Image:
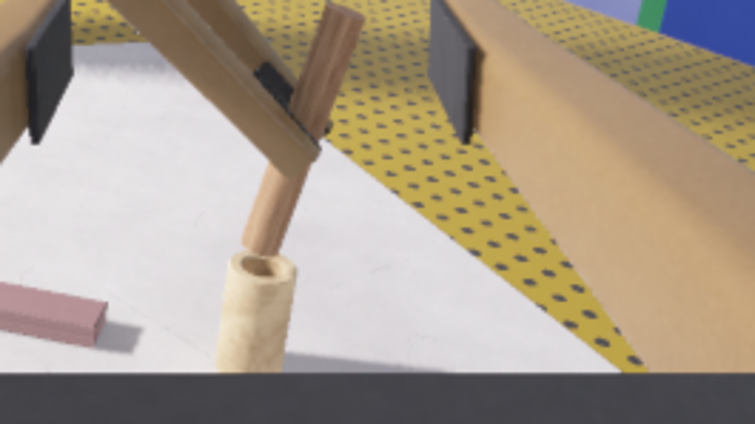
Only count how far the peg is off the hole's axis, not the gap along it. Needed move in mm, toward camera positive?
-3.1 mm
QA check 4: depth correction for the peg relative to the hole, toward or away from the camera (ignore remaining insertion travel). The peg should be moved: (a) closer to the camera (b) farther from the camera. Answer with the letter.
b
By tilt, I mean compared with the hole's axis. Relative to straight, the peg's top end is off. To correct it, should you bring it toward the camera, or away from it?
toward
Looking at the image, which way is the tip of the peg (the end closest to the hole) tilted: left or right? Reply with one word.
left
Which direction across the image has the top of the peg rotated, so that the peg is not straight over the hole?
Right
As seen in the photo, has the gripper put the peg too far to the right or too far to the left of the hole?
It has put it too far to the left.
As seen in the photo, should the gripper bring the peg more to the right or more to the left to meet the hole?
It should bring it more to the right.
